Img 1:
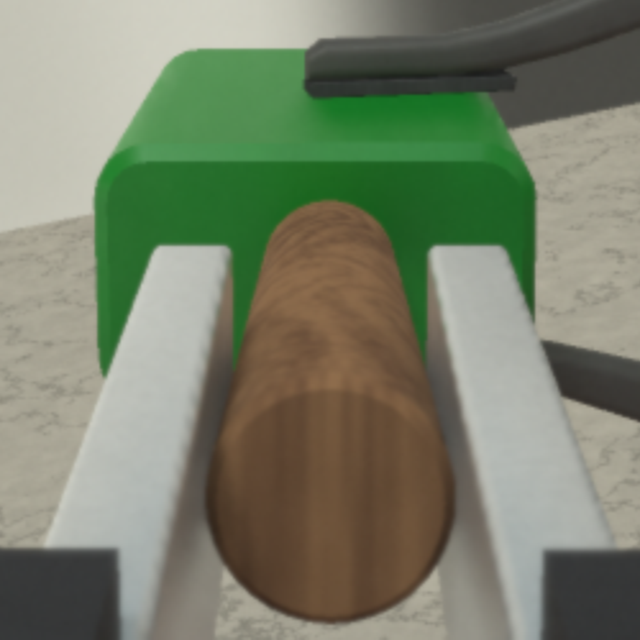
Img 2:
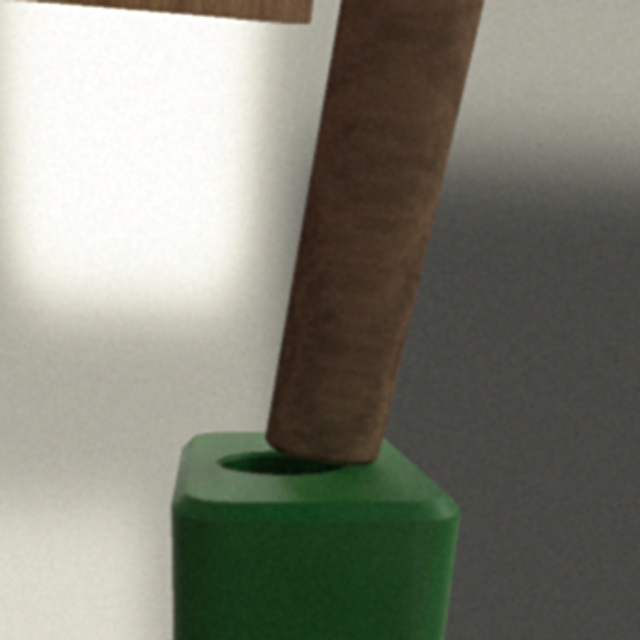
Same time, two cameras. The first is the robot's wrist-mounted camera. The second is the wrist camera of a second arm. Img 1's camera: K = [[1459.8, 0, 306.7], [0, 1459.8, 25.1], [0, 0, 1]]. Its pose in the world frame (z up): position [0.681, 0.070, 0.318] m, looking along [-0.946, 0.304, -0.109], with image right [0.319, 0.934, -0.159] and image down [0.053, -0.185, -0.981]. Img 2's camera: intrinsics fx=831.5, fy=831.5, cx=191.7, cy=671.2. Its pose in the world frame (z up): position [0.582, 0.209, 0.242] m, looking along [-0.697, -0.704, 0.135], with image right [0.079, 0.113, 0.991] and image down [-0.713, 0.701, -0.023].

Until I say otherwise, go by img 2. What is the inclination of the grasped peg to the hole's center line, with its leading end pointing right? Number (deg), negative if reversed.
-8
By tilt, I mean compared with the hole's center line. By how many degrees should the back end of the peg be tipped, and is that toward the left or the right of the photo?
8°, toward the left.
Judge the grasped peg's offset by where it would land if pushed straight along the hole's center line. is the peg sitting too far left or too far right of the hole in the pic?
too far right
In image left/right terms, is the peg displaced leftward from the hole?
No
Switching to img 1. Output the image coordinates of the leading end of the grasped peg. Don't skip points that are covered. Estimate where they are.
(329, 265)
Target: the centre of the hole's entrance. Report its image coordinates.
(330, 303)
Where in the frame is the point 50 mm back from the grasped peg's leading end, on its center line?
(329, 377)
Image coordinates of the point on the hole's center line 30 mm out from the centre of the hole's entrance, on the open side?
(330, 414)
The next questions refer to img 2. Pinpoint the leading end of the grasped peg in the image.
(320, 453)
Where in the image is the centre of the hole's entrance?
(281, 462)
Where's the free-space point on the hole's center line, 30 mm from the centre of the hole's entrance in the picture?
(292, 192)
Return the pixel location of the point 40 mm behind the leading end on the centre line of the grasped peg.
(396, 77)
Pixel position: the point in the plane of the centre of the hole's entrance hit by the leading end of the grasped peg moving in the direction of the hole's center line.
(319, 462)
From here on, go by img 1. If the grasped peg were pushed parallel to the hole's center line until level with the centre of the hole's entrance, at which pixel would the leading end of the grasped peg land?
(329, 262)
